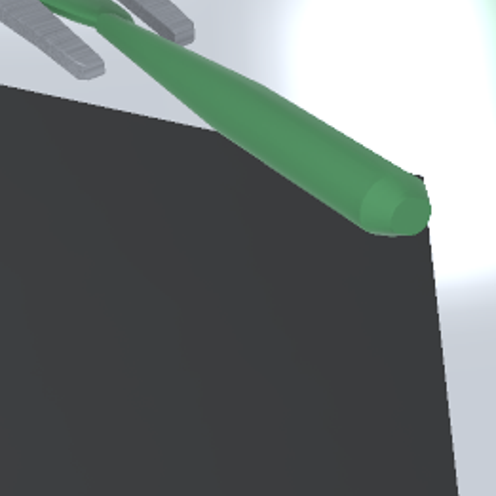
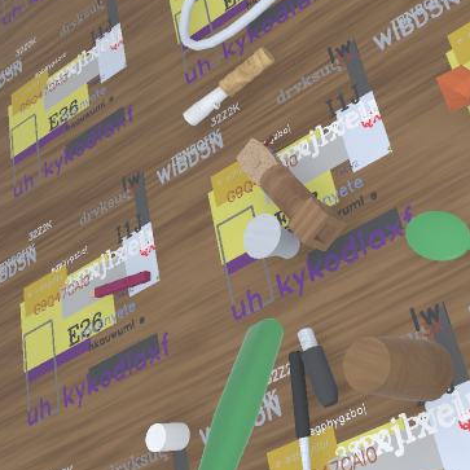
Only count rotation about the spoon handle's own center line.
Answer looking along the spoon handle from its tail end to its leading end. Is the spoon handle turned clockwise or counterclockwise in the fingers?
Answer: counterclockwise

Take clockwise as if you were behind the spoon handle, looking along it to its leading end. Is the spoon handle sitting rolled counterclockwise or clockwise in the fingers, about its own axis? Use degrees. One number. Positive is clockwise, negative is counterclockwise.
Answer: -30

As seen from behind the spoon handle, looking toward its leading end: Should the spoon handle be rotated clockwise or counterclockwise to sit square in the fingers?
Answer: clockwise
